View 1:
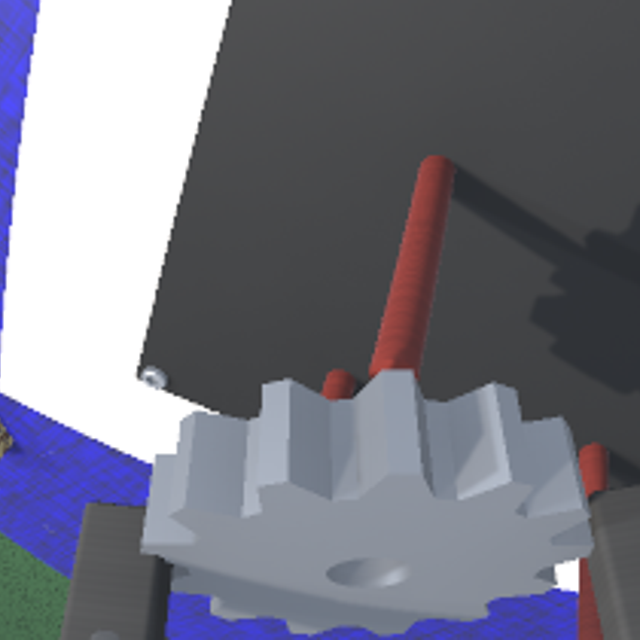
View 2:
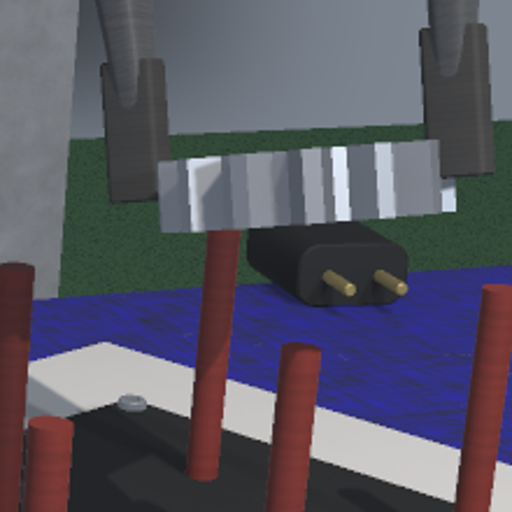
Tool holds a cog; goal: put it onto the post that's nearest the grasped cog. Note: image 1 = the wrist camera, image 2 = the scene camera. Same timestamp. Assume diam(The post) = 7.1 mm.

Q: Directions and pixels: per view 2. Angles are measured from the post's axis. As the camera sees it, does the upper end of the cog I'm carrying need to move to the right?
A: Yes
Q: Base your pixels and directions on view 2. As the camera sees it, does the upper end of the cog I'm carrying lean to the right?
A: No
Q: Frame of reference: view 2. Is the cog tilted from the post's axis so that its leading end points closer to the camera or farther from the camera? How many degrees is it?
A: closer, 12 deg
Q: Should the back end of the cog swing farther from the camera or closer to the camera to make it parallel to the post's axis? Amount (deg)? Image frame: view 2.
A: closer, 12 deg
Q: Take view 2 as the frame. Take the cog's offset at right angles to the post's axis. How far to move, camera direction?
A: 3.7 mm away from the camera.
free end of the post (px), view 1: (393,376)
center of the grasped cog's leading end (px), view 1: (365,485)
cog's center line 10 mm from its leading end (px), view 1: (369,557)
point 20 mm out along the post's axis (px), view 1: (368,481)
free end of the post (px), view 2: (301,348)
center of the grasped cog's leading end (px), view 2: (306,222)
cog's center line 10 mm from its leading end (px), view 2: (303,163)
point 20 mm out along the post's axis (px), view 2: (312,238)
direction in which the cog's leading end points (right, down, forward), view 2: [0.08, 0.99, 0.08]
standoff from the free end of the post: 23.6 mm
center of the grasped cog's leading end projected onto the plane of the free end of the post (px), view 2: (293,353)
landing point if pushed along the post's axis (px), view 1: (396,357)
